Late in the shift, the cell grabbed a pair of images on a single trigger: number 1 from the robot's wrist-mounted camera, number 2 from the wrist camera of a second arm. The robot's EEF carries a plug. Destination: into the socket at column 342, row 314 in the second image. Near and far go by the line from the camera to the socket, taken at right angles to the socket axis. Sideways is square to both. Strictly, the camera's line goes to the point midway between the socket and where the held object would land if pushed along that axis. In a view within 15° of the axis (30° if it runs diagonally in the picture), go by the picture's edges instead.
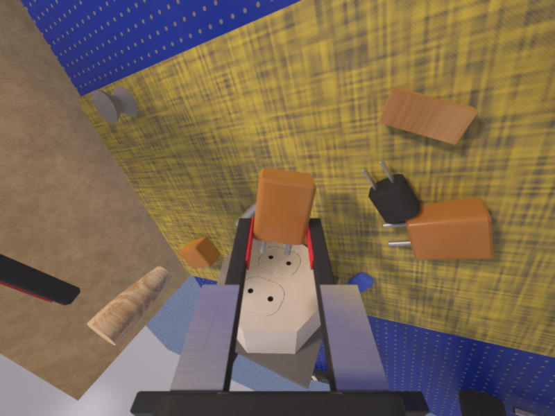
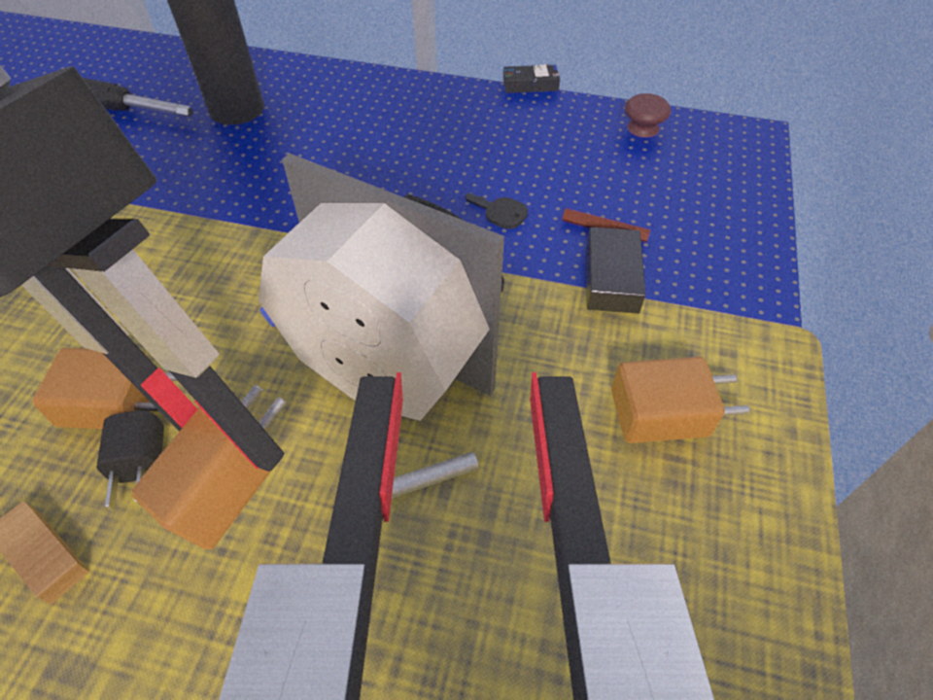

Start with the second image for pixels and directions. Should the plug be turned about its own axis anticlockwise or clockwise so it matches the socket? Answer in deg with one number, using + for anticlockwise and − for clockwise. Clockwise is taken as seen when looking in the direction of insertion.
-24

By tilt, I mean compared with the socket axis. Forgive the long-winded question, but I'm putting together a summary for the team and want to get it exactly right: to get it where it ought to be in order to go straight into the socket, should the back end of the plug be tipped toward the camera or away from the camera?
Toward

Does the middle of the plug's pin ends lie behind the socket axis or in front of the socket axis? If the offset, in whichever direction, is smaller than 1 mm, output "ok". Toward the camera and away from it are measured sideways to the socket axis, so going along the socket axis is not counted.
Behind

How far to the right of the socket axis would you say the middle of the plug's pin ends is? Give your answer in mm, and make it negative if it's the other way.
0.0
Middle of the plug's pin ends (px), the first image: [274, 253]
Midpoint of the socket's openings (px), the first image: [260, 294]
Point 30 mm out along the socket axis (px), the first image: [258, 272]
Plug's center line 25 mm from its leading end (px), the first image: [279, 225]
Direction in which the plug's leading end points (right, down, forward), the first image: [-0.14, 0.88, 0.44]
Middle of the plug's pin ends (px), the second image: [270, 393]
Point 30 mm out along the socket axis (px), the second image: [298, 362]
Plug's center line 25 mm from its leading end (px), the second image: [231, 442]
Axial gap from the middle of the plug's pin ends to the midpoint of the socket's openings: 42.3 mm
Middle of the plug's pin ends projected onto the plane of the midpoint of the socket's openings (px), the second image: [331, 325]
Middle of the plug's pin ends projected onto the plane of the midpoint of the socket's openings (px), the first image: [275, 286]

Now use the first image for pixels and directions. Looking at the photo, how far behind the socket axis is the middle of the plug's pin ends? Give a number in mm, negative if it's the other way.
+7.3

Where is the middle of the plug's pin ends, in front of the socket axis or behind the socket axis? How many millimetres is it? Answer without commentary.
7.3 mm behind
